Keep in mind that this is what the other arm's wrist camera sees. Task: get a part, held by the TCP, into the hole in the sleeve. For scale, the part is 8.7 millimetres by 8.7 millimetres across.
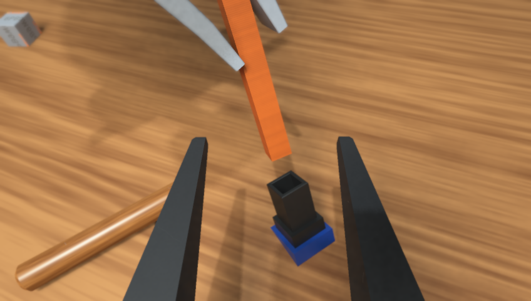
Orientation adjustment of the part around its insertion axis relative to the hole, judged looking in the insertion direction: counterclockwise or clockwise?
counterclockwise
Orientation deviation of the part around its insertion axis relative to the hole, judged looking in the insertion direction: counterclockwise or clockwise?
clockwise
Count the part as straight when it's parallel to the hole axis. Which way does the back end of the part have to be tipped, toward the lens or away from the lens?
Toward the lens
